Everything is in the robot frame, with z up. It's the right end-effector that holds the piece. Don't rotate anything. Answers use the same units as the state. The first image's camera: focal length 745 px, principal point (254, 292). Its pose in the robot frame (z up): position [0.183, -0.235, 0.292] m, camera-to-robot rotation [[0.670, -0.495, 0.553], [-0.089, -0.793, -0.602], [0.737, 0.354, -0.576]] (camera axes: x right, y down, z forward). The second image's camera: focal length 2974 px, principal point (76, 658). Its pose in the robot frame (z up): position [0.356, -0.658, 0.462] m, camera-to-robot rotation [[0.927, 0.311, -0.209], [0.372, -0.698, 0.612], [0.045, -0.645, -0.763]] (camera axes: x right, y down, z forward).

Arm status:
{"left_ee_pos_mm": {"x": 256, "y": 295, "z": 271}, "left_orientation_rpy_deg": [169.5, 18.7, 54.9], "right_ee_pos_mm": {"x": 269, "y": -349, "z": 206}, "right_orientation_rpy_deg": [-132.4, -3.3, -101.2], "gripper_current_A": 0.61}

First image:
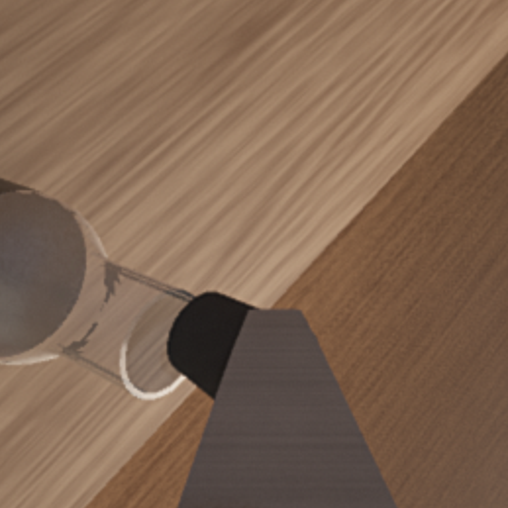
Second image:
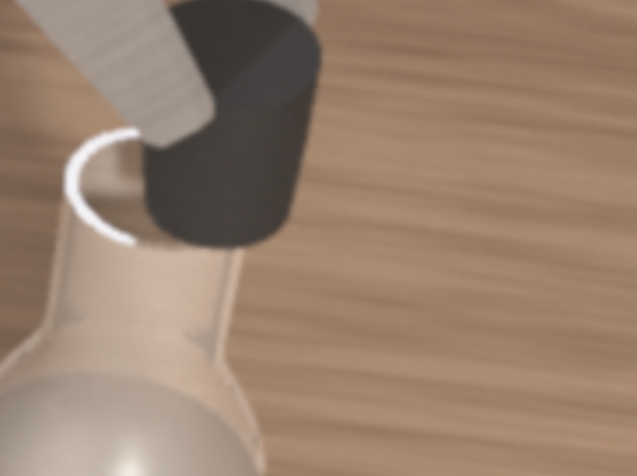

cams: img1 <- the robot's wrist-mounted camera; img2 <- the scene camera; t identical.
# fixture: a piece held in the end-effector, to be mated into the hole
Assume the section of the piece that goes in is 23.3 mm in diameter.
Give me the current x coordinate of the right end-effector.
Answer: 269
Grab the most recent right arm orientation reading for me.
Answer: [-132.4, -3.3, -101.2]
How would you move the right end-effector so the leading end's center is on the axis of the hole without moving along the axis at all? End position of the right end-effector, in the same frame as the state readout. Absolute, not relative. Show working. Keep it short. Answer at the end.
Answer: Now at {"x": 269, "y": -349, "z": 206}
Move by {"x": -9, "y": 1, "z": 0}
x: 269 - 9 = 260
y: -349 + 1 = -348
z: 206 + 0 = 206
So: {"x": 260, "y": -348, "z": 206}
